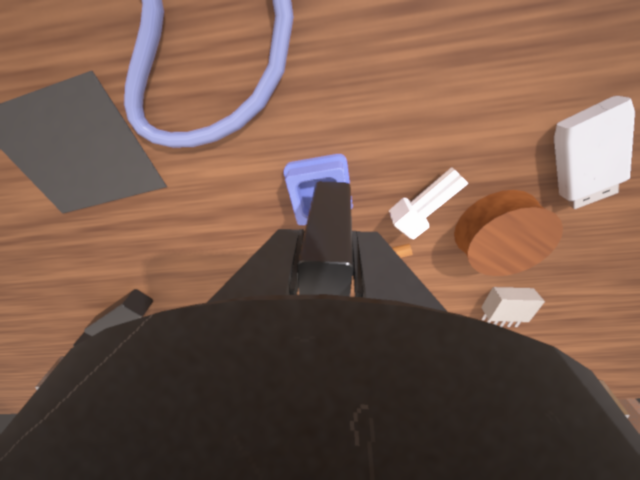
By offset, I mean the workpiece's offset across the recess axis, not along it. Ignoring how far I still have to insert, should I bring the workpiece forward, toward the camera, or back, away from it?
I should bring it back.
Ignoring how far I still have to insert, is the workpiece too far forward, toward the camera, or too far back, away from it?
It's too far forward.
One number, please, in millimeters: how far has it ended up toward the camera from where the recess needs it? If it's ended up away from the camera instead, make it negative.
+4 mm
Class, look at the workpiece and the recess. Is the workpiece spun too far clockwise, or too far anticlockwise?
clockwise
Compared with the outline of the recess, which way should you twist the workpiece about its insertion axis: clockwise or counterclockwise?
Twist it counterclockwise.
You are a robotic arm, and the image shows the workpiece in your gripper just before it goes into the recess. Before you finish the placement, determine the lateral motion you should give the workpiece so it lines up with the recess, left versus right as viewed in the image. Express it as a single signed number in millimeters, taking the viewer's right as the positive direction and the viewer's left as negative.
-6 mm
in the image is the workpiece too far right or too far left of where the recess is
too far right
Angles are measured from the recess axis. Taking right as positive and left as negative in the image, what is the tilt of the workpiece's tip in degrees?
3°
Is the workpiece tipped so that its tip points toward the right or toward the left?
Its tip points toward the right.
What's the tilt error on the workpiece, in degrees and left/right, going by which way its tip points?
3° right
